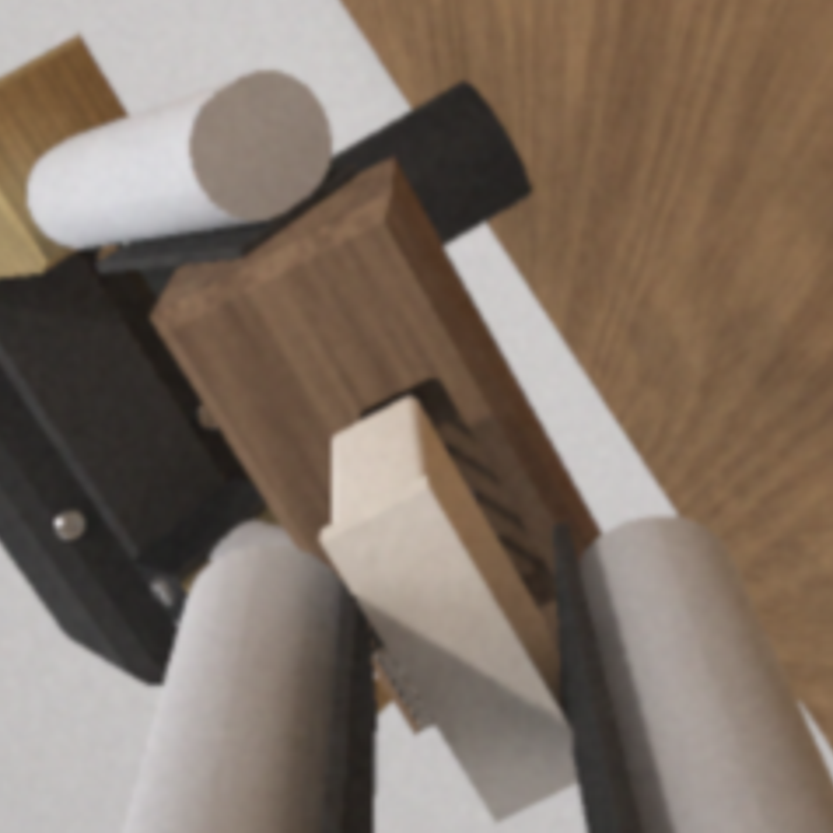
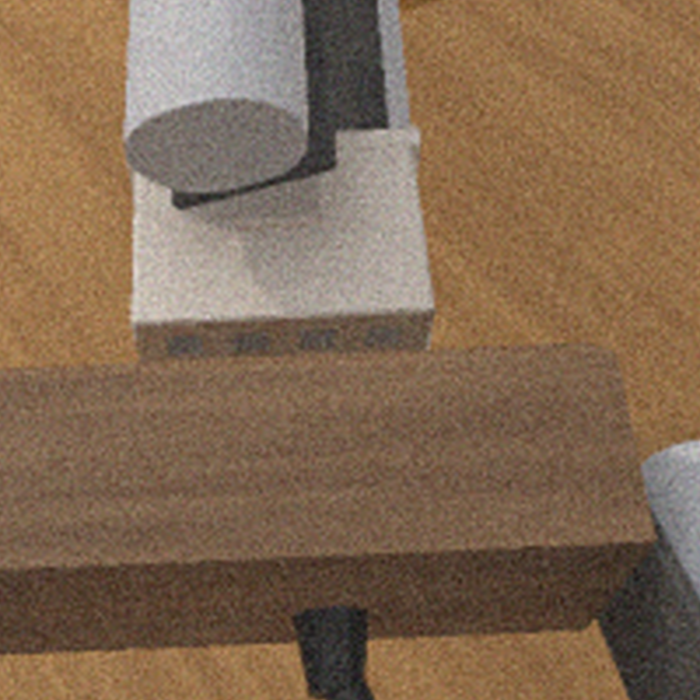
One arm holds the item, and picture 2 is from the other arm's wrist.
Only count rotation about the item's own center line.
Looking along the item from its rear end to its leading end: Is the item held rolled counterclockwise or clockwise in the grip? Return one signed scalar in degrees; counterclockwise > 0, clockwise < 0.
24
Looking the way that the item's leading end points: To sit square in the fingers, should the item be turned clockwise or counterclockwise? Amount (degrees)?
clockwise, 24°
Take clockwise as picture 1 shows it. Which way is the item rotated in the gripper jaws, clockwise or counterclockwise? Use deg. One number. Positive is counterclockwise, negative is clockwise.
24
